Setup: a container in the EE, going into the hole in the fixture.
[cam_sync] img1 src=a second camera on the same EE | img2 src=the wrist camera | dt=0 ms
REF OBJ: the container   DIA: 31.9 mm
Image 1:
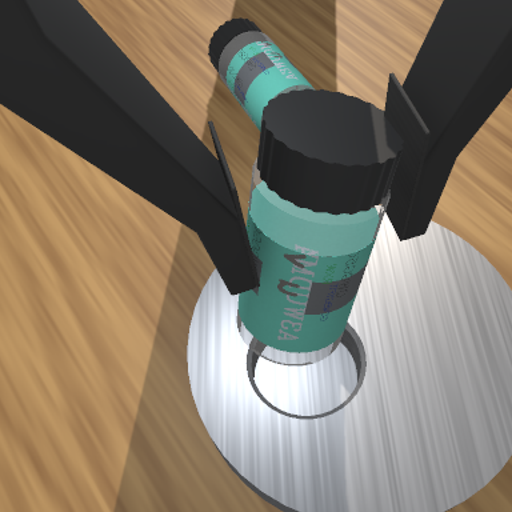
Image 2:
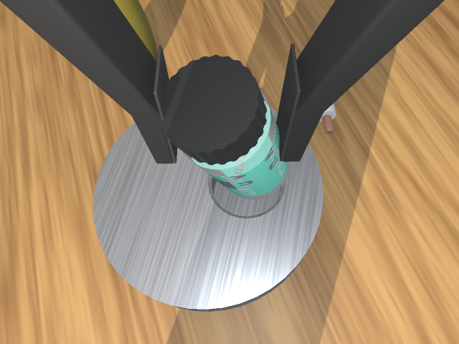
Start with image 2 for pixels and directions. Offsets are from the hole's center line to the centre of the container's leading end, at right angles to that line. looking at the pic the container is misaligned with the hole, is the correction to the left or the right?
to the left

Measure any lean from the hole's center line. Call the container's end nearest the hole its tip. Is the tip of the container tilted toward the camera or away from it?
away

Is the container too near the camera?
Yes

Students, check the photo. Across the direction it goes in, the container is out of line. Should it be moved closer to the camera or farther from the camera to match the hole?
Farther

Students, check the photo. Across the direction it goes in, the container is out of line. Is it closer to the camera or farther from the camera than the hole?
Closer

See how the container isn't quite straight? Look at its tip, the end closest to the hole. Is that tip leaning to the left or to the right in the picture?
Right
